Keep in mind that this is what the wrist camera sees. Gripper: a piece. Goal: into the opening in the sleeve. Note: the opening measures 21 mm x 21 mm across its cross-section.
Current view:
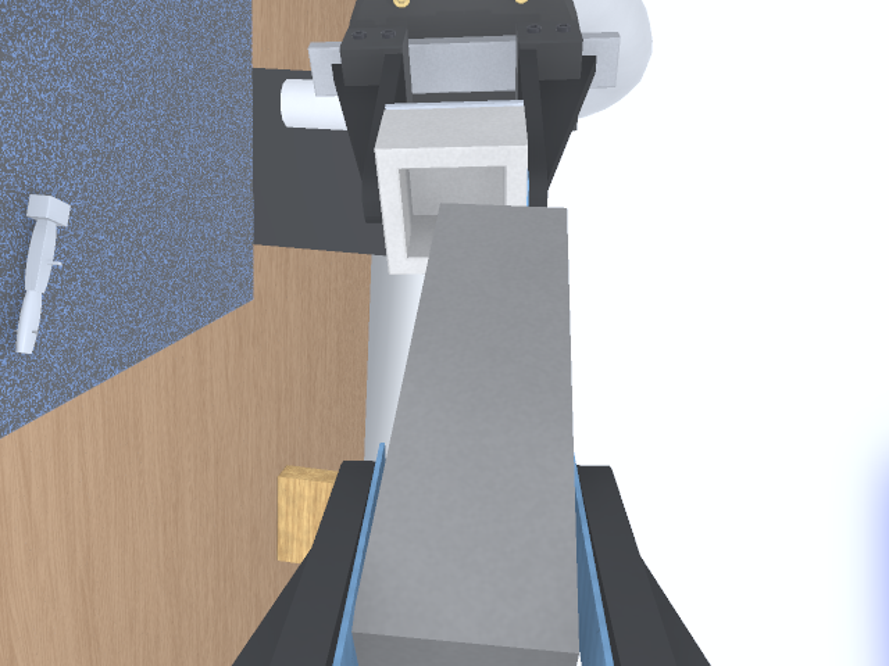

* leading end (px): (501, 257)
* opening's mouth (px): (453, 215)
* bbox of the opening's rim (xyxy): [398, 167, 505, 258]
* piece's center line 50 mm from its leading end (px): (479, 505)
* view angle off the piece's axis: 36°
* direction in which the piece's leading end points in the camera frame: [0.11, -0.66, 0.75]
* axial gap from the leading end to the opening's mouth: 2.9 cm
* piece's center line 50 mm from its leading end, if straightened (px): (508, 498)
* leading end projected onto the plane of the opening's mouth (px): (498, 173)

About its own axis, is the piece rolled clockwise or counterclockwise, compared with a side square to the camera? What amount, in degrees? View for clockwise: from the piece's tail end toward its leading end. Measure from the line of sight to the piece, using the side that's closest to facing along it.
counterclockwise, 2°

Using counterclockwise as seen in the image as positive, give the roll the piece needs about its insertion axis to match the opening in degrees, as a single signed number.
2

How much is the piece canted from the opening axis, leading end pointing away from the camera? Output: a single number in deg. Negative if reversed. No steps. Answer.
-2

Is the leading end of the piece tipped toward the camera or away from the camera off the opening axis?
toward

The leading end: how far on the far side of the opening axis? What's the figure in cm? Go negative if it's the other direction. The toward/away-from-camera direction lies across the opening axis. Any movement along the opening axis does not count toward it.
-1.0

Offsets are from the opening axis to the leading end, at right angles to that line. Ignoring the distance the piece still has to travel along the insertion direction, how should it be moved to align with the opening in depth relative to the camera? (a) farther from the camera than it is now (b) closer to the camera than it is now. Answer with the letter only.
a
